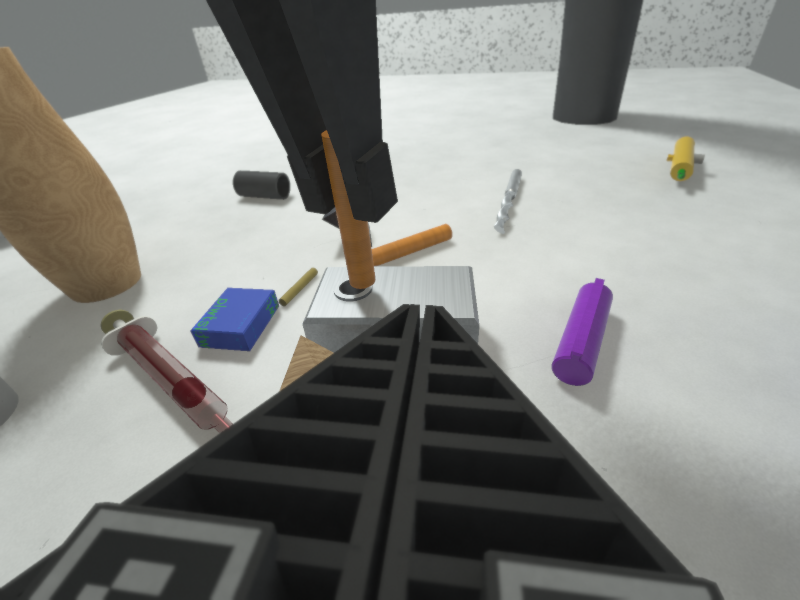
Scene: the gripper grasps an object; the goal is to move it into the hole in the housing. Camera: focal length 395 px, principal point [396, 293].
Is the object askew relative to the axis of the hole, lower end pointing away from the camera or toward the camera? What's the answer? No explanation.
Away

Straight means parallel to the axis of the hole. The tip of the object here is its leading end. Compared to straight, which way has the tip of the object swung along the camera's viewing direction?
Away from the camera

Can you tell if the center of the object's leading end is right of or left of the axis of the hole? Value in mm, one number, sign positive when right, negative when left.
4.4

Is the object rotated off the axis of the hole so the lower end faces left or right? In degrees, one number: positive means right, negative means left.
1.2

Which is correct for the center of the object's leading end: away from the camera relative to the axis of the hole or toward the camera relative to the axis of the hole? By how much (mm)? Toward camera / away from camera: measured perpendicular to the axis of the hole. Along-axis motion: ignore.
3.3 mm toward

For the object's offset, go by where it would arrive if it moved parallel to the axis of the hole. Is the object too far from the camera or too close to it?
Too close to the camera, by 3.3 mm.
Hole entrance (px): [352, 286]
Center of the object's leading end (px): [362, 280]
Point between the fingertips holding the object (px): [351, 206]
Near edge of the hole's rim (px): [353, 294]
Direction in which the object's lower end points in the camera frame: [0.08, 0.78, 0.62]
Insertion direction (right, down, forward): [0.06, 0.80, 0.59]
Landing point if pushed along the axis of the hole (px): [363, 289]
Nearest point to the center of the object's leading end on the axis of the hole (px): [351, 277]
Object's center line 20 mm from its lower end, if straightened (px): [356, 236]
